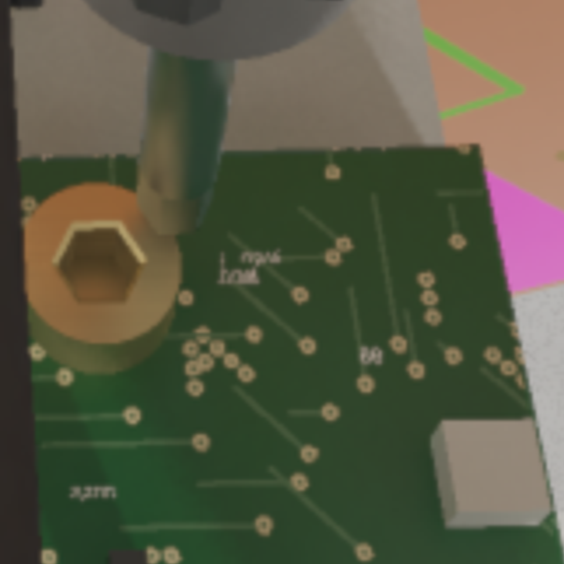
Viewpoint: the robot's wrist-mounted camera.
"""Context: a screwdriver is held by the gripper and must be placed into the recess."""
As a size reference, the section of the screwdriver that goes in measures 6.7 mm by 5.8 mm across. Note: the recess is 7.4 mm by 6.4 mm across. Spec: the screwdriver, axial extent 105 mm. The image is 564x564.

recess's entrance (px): (99, 261)
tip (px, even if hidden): (173, 203)
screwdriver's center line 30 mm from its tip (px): (191, 66)
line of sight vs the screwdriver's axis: 20°
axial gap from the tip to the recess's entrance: 2.0 mm
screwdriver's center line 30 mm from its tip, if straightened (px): (199, 60)
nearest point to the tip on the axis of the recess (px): (99, 254)
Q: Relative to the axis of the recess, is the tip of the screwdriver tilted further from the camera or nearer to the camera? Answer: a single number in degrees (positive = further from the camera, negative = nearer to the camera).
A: 1
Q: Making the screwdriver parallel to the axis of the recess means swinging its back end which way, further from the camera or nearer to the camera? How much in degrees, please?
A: further, 1°
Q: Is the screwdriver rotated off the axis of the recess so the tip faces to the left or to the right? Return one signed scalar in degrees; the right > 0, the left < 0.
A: 1
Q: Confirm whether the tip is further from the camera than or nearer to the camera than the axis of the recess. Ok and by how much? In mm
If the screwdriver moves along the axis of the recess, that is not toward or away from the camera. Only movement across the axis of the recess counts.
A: further, 5.8 mm
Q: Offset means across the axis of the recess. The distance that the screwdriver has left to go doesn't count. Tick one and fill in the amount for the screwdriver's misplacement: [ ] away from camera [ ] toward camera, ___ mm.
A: Away from camera, 5.8 mm
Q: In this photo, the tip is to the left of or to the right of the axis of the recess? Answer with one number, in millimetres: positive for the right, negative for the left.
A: 5.8
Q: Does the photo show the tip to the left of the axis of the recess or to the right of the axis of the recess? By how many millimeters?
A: right, 5.8 mm
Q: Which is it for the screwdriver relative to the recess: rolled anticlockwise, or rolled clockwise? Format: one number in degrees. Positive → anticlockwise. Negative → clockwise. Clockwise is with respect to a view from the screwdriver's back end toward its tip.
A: 0
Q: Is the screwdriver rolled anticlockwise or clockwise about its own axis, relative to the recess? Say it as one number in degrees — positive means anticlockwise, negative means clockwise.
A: 0
